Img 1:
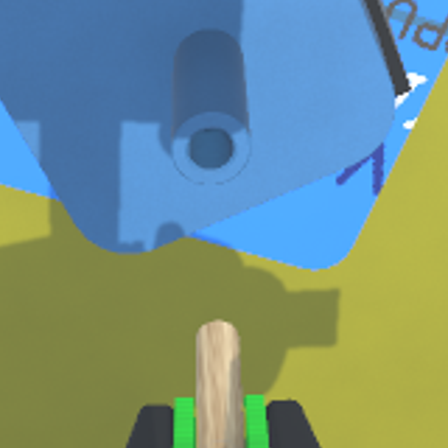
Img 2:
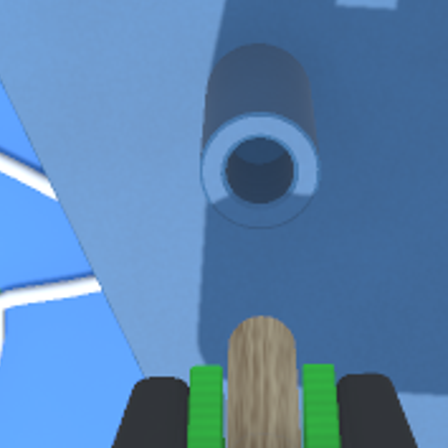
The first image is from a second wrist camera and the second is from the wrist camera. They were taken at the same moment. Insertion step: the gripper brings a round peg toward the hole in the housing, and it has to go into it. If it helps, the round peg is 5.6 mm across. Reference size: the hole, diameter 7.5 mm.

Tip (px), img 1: (217, 338)
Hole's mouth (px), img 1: (210, 150)
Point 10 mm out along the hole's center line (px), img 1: (211, 179)
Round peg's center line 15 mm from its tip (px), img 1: (219, 409)
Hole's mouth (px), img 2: (259, 172)
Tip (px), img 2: (261, 347)
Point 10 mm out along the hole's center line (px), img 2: (260, 198)
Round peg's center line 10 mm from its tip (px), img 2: (262, 393)
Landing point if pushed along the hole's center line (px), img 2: (258, 172)
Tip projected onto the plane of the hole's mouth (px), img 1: (211, 150)

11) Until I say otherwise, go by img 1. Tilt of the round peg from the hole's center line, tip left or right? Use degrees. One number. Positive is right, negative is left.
0

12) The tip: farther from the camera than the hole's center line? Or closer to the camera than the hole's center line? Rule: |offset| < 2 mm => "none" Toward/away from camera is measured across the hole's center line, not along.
none
